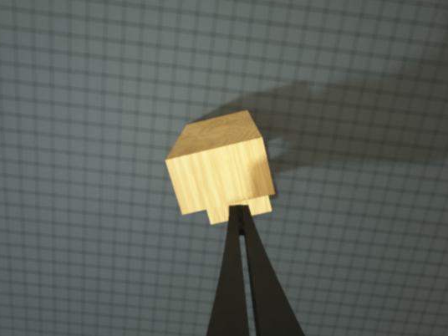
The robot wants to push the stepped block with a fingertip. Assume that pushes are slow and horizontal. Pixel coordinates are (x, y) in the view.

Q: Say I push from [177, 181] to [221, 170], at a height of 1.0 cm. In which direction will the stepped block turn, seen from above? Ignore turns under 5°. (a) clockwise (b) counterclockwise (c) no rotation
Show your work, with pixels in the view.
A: In the view, it goes mostly right.
The center of mass is at [224, 161]. Projected to the push's height, it's at [224, 151].
The push's line passes below the center of mass.
Pushing right, below the center of mass, turns it counterclockwise.
Answer: b
